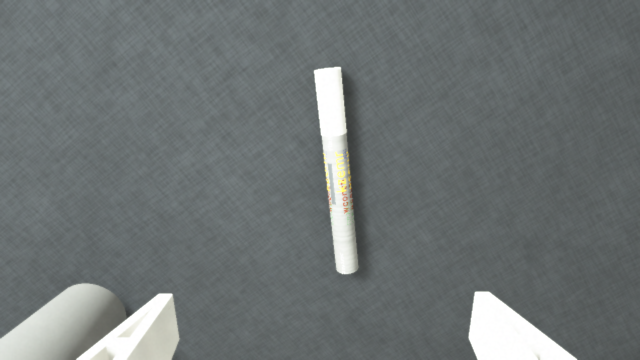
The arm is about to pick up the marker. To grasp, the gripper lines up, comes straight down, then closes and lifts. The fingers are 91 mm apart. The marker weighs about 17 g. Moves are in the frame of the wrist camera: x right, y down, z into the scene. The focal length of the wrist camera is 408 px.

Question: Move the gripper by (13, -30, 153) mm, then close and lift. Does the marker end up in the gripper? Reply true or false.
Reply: true
